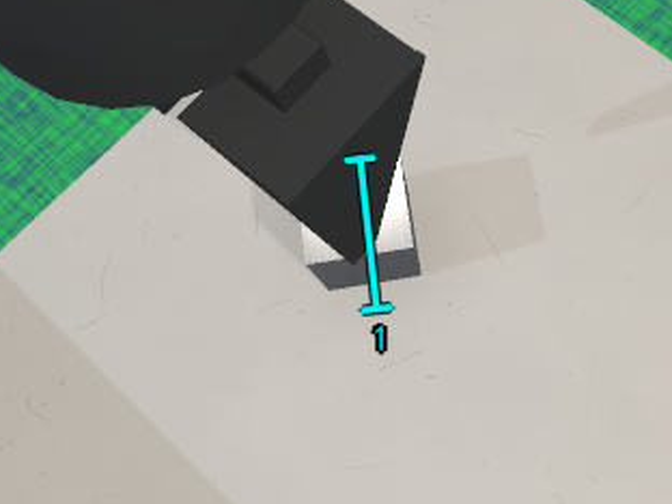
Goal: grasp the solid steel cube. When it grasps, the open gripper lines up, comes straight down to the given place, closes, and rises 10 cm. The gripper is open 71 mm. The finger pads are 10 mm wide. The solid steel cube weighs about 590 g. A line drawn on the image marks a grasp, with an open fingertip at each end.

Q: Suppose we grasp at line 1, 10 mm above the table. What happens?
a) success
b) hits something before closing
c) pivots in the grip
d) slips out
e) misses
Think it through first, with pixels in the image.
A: Open fingertips: [360, 159] and [376, 309]
Way in: clear.
The fingers overlap it by 32 mm from their tips.
Width at the pads: 42 mm
Once gripped, the pads press on it head-on.
Weight: about 590 g
Center of mass: [361, 223], 1 mm horizontally from the middle of where it's gripped
The pads can hold that.
Answer: a
